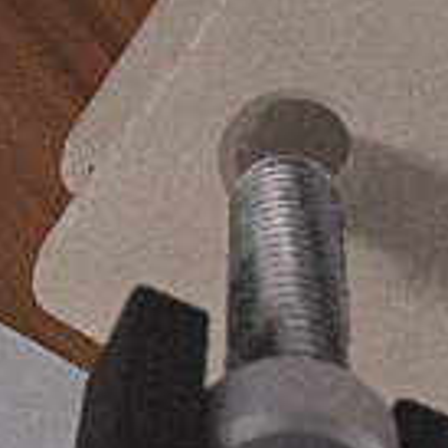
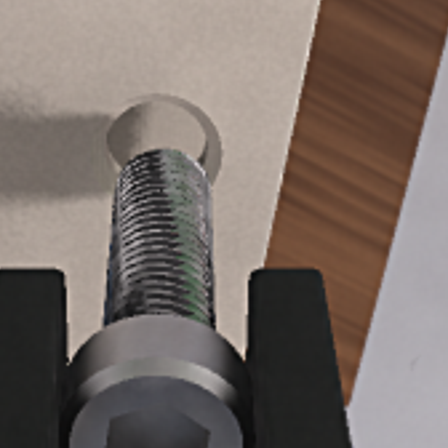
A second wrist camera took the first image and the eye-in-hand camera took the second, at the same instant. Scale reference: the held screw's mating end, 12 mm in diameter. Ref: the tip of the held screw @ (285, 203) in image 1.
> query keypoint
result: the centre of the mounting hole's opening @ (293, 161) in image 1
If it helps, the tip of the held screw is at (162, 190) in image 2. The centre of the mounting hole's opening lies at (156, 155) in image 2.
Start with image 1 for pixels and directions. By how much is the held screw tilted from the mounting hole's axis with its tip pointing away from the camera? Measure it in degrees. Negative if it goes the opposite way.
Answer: -1

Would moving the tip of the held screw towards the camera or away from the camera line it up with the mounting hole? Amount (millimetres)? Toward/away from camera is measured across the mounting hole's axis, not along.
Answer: 0.0 mm

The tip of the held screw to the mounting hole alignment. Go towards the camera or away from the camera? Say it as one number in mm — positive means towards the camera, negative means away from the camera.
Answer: 0.0
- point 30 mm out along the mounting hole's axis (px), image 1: (295, 292)
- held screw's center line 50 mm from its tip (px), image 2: (156, 423)
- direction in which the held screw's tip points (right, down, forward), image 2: [0.01, -0.54, 0.84]
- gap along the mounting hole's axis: 10.5 mm
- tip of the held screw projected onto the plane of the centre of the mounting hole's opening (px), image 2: (162, 152)
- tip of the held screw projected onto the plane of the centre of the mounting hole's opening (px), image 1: (285, 161)

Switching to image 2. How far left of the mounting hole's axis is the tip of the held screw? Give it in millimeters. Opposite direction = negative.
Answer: -0.8

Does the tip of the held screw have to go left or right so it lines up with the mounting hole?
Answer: left
